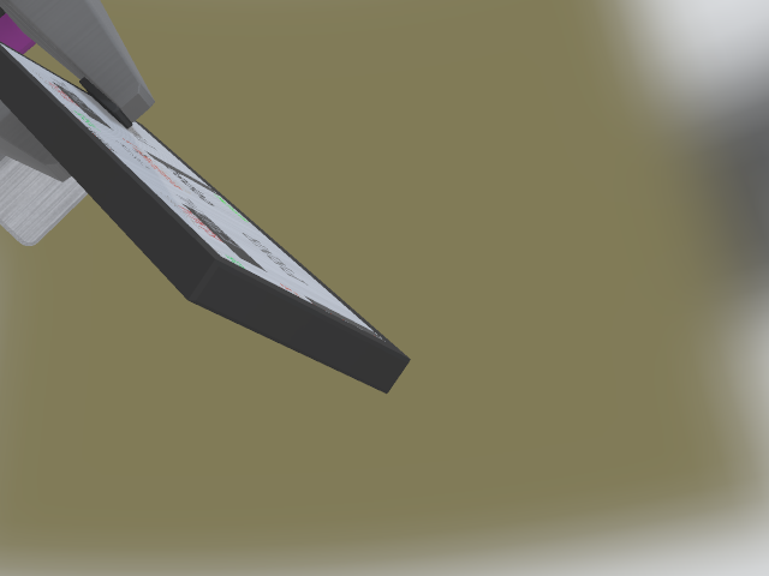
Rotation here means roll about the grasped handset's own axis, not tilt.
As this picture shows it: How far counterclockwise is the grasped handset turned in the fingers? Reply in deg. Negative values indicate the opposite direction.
17
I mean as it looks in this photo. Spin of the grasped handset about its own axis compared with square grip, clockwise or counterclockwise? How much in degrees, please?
counterclockwise, 17°
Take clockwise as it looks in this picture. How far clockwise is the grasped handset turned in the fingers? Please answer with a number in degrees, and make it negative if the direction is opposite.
-17
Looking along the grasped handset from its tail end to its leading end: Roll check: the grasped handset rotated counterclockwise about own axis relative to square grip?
no
